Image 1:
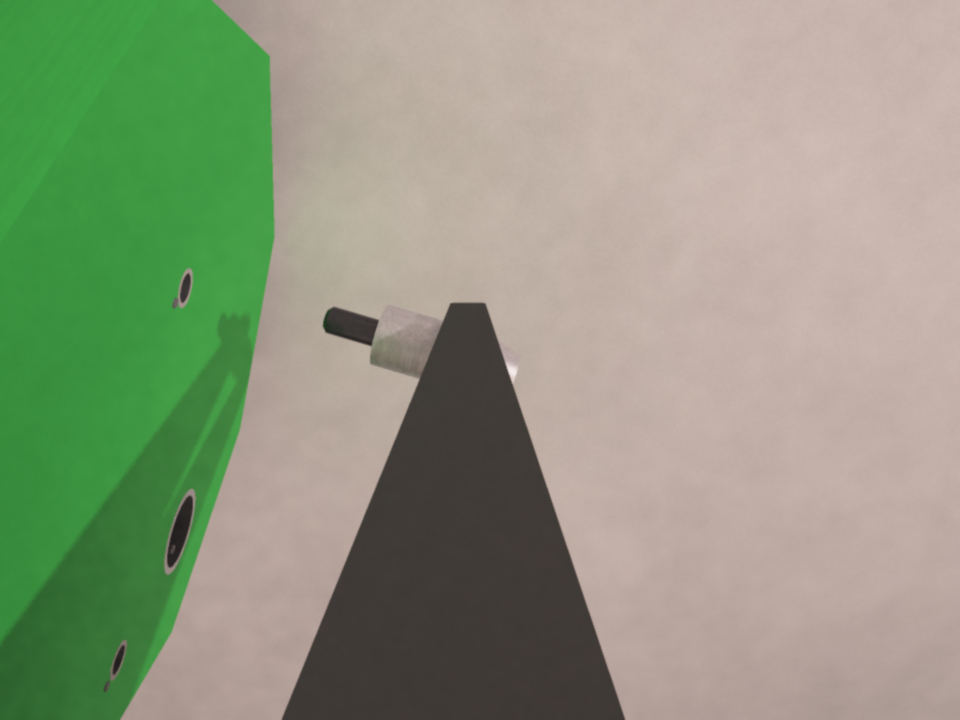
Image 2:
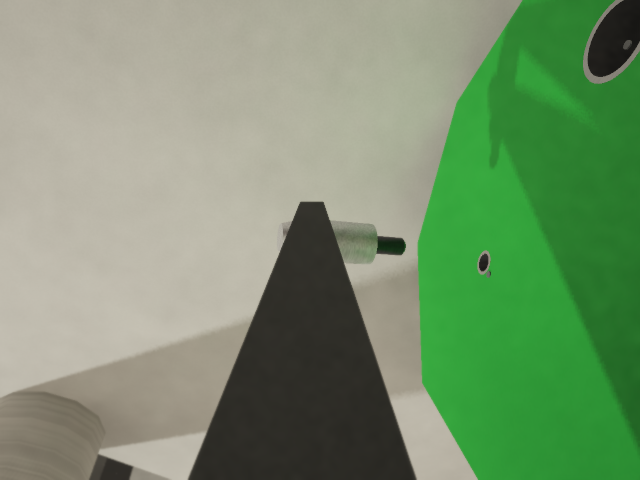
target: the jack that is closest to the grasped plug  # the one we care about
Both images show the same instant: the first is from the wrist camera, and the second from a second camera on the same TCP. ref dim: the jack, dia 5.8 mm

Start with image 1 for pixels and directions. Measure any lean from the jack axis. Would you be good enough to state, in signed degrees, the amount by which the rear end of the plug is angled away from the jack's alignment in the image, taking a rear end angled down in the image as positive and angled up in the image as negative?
+4°
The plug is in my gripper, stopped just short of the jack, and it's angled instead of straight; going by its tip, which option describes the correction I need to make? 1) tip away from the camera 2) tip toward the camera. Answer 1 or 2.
2
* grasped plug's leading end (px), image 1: (326, 318)
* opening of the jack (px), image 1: (185, 288)
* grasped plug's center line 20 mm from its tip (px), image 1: (424, 347)
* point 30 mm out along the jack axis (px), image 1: (341, 322)
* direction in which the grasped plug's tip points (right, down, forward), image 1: [-0.96, -0.28, 0.02]
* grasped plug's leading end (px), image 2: (403, 246)
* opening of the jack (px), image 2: (483, 262)
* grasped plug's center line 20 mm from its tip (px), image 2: (341, 242)
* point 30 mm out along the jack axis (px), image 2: (393, 245)
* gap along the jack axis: 27.0 mm
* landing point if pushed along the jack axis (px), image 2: (483, 262)
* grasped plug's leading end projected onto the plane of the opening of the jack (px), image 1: (185, 287)
